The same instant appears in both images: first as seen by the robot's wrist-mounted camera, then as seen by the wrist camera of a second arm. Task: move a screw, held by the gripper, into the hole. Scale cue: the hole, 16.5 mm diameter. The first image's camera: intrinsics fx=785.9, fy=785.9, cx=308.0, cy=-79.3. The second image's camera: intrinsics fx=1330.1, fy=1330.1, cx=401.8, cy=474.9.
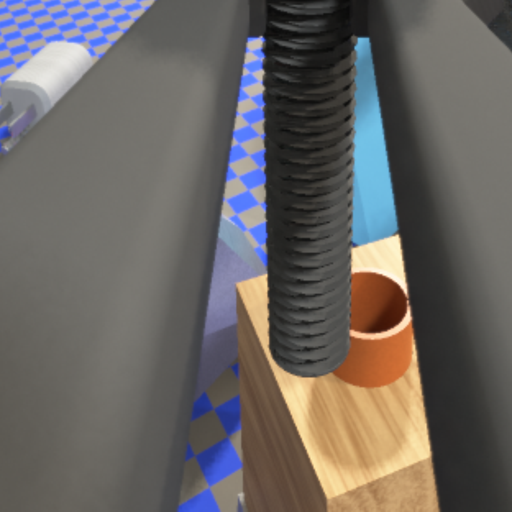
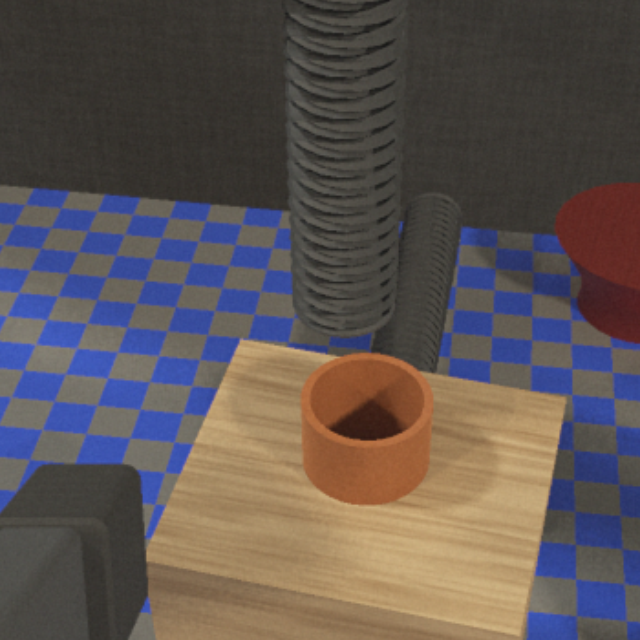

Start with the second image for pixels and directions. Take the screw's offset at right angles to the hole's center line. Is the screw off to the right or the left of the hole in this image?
The left

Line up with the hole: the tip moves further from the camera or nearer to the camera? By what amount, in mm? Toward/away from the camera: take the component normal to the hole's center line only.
Nearer, 17 mm
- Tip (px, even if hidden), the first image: [309, 344]
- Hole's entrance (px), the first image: [367, 301]
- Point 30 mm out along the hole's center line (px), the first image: [371, 178]
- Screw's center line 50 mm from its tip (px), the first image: [309, 115]
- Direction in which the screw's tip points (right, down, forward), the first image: [0.00, 0.95, 0.32]
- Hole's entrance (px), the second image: [367, 398]
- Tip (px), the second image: [344, 305]
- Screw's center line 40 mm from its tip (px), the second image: [345, 70]
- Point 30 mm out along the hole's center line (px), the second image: [370, 231]
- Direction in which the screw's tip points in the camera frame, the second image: [-0.04, 0.66, 0.75]
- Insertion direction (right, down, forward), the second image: [-0.04, 0.66, 0.75]
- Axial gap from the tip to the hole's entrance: 2 mm
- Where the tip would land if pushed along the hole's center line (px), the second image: [344, 317]
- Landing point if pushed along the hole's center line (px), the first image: [309, 354]

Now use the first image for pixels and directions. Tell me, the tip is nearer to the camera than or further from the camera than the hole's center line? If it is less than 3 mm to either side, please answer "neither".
Nearer

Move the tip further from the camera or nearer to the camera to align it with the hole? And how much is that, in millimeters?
Further, 14 mm
